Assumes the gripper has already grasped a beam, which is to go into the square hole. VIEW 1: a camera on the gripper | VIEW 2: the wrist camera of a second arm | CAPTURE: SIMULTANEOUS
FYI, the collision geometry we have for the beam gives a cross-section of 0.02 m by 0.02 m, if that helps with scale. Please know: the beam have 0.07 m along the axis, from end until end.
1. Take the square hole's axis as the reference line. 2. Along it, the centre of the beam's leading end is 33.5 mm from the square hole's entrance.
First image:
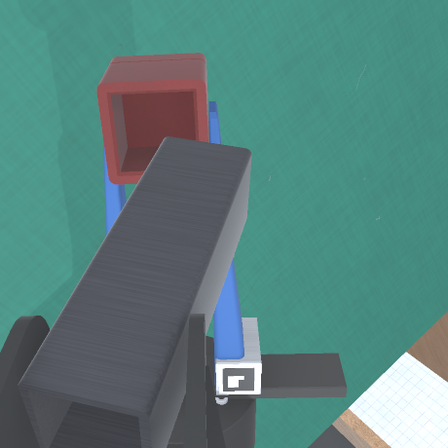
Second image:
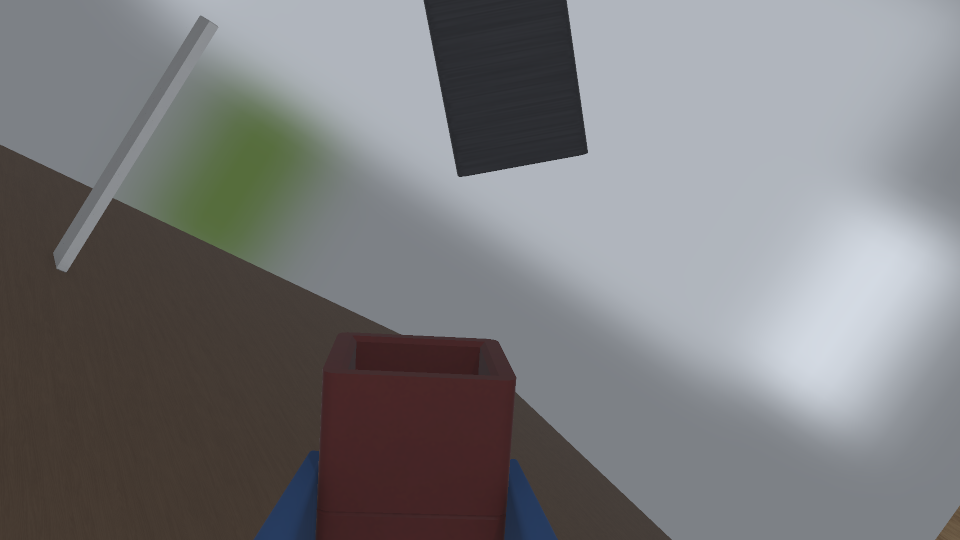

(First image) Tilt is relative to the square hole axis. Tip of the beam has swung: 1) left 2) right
2

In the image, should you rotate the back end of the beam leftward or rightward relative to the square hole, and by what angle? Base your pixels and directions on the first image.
Rightward, 13.1°

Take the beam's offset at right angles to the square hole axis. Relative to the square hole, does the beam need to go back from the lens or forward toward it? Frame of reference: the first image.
Back from the lens, 3 mm.

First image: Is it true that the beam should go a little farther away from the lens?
Yes

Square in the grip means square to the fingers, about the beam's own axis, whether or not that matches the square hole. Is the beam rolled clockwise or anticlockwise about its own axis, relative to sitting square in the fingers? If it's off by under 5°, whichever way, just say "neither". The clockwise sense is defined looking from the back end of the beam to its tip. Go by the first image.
neither

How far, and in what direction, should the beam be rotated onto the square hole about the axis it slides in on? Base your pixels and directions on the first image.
4.9 degrees counterclockwise

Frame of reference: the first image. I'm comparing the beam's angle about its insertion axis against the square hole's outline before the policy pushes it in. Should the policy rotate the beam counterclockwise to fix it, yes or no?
Yes.

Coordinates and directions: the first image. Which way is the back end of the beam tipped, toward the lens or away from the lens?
Away from the lens

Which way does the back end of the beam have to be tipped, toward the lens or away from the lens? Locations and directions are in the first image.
Toward the lens

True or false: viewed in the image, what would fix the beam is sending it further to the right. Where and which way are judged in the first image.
False

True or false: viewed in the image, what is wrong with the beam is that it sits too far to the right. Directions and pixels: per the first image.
True
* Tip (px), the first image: (206, 180)
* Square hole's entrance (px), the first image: (155, 134)
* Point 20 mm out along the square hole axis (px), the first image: (149, 162)
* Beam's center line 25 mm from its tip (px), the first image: (174, 249)
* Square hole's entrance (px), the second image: (419, 353)
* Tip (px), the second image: (519, 154)
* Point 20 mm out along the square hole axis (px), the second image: (426, 232)
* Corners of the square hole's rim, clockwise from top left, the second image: (356, 336), (480, 342), (492, 374), (347, 367)
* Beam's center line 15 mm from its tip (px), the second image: (503, 59)
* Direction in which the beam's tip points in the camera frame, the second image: [0.18, 0.93, 0.31]
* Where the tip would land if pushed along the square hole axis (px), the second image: (504, 357)
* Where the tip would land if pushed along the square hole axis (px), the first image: (206, 130)

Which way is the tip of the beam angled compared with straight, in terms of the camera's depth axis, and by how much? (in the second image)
Away from the camera, 11.2°

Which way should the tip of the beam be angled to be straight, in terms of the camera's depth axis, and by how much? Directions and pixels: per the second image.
Toward the camera, 11.2°
